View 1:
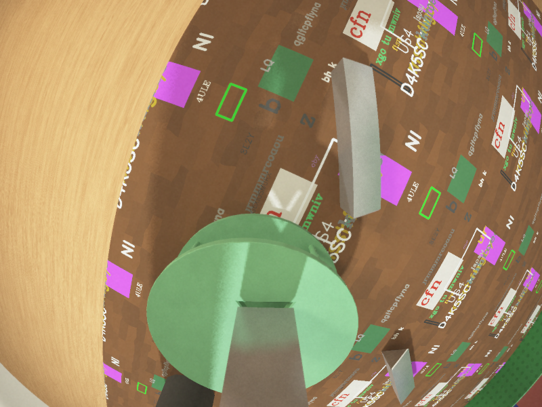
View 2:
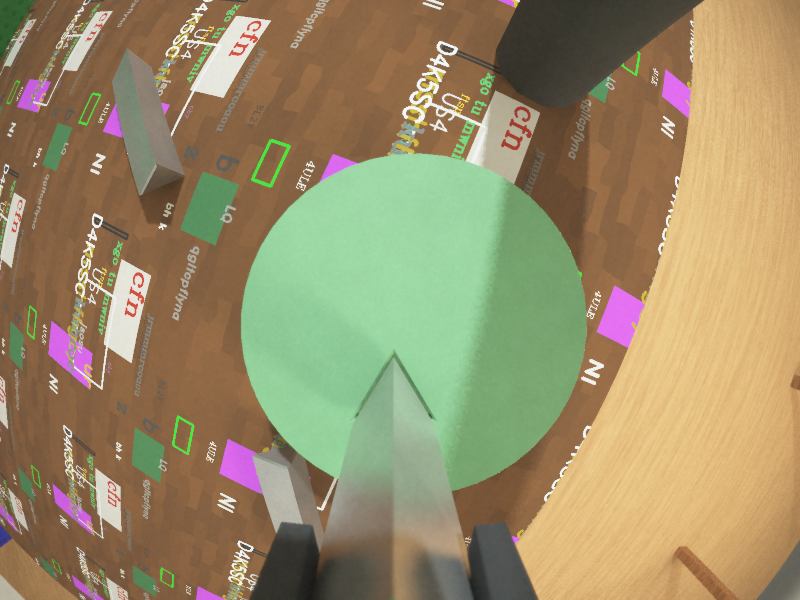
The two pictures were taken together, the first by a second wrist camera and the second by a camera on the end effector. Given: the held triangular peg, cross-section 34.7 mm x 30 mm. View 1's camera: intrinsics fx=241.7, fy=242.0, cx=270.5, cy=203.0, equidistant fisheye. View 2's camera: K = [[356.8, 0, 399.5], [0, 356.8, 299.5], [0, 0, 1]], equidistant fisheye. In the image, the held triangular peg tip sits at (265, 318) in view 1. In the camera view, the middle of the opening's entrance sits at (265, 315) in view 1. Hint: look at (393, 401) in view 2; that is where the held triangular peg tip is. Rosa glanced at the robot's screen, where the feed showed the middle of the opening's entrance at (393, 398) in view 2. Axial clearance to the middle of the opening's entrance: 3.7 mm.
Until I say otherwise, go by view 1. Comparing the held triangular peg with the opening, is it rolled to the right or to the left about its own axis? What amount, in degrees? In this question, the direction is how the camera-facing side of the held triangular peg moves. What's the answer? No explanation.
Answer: 0 degrees
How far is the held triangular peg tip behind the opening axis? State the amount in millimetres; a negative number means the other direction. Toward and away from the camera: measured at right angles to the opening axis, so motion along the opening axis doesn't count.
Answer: 0.0
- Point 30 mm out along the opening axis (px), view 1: (264, 347)
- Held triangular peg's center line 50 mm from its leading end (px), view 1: (264, 380)
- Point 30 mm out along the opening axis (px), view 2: (393, 428)
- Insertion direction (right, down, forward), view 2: [-0.02, -0.09, 1.00]
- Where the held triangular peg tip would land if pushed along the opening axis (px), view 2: (393, 398)
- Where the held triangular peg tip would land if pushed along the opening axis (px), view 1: (265, 315)
